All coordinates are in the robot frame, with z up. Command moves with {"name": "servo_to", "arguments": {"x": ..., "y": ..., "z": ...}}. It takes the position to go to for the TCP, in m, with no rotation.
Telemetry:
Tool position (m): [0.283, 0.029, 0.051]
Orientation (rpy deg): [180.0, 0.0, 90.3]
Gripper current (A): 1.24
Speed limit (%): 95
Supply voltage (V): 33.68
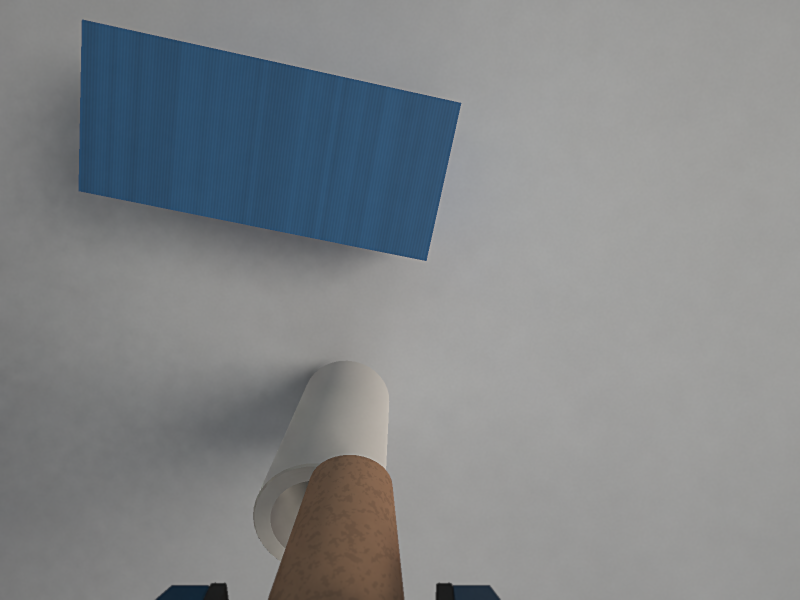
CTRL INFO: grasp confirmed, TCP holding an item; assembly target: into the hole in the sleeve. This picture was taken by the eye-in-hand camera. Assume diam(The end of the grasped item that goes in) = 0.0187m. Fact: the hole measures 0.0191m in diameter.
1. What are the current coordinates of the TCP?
[0.283, 0.029, 0.051]
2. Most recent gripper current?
1.24 A
